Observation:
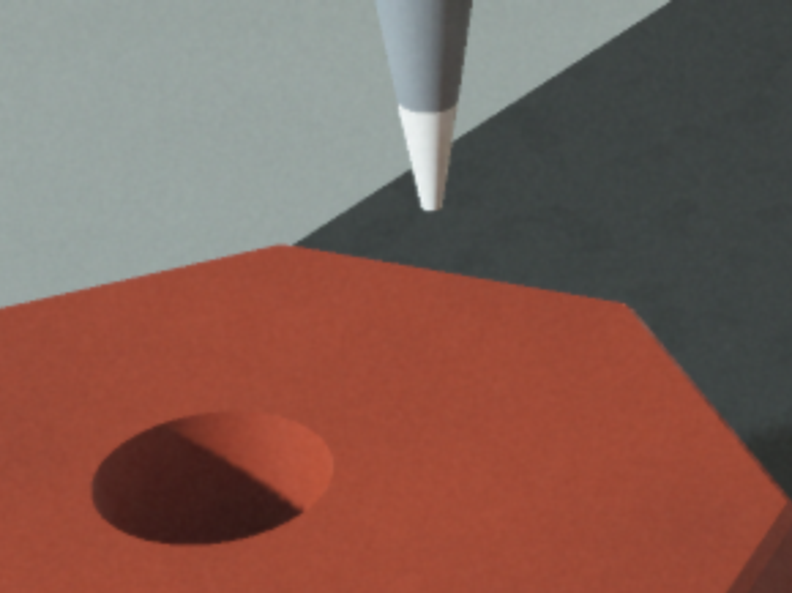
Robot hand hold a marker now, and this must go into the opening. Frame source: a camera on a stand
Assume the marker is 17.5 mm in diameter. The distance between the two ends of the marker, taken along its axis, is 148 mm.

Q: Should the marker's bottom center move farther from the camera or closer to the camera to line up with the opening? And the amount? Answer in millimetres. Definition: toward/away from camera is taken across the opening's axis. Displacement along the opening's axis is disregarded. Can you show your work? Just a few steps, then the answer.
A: Bottom at (432, 206), opening at (212, 476)
Gap along the axis ≈ 2.3 mm
Pushed straight in, it lands at (434, 229)
Its miss has a component of 218.4 px farther from the camera
Scale that way ≈ 6.04 px/mm
Offset = 218.4 / 6.04 = 36.2 mm
Answer: 36.2 mm closer
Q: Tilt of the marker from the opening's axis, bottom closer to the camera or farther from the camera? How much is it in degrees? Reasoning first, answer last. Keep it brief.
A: If it were straight, the marker would be seen about 63° from end-on
It's seen about 64° from end-on
Its upper end leans 64 - 63 = 1° farther from the camera, so its bottom points closer to the camera
Answer: 1° closer
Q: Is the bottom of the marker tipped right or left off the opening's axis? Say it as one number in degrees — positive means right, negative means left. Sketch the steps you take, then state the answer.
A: Bottom at (432, 206)
10 mm back along its center line: (428, 99)
If it were straight, that would be at (422, 100)
The difference has a component of 5.7 px right
At about 11.63 px/mm, that's 5.7 / 11.63 = 0.5 mm
Its upper end leans asin(0.5 / 10) = 3° that way, so its bottom points left
Answer: -3
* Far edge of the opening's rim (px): (208, 412)
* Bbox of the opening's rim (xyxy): [90, 411, 333, 545]
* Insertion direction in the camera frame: [0.06, 0.76, 0.64]
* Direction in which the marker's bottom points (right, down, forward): [0.02, 0.78, 0.63]
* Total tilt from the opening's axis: 3°
